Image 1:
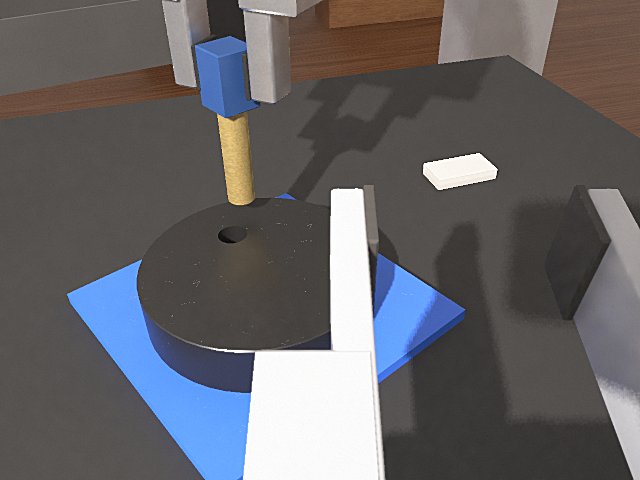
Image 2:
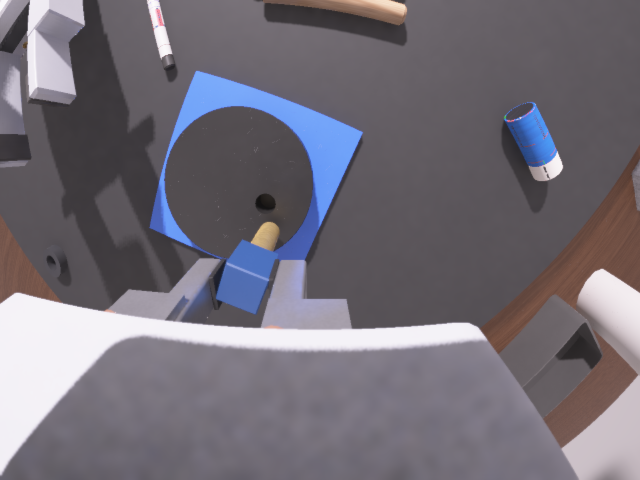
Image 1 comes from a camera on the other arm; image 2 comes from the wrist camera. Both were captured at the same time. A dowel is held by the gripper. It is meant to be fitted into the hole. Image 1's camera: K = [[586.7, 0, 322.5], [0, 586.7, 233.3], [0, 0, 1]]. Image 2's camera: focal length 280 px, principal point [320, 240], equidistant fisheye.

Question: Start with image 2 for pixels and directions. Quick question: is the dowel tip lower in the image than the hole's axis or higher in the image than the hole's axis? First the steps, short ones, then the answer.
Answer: Tip at [269, 231], hole at [265, 203]
Gap along the axis ≈ 7.8 mm
Pushed straight in, it lands at [271, 227]
Its miss has a component of 23.3 px down in the image
Scale that way ≈ 1.79 px/mm
Offset = 23.3 / 1.79 = 13.0 mm
So: Lower
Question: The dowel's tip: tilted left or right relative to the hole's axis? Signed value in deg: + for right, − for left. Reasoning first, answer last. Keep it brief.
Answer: Tip at [269, 231]
50 mm back along its center line: [248, 274]
If it were straight, that would be at [248, 274]
The difference has a component of 0.0 px right
At about 2.69 px/mm, that's 0.0 / 2.69 = 0.0 mm
Its back end leans asin(0.0 / 50) = 0° that way
So: 0
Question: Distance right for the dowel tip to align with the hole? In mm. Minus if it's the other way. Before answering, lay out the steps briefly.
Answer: Tip at [269, 231], hole at [265, 203]
Gap along the axis ≈ 7.8 mm
Pushed straight in, it lands at [271, 227]
Its miss has a component of 5.3 px right
Scale that way ≈ 1.81 px/mm
Offset = 5.3 / 1.81 = 2.9 mm
So: -2.9
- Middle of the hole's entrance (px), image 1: [232, 234]
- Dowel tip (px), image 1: [241, 199]
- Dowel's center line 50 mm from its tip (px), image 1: [228, 78]
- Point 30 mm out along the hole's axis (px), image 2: [253, 218]
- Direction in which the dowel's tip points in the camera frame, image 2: [-0.02, -0.34, 0.94]
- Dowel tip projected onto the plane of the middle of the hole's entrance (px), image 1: [243, 215]
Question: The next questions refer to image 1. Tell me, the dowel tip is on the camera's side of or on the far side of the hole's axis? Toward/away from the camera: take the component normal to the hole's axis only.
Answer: Far side
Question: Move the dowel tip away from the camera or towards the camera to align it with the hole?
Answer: Towards
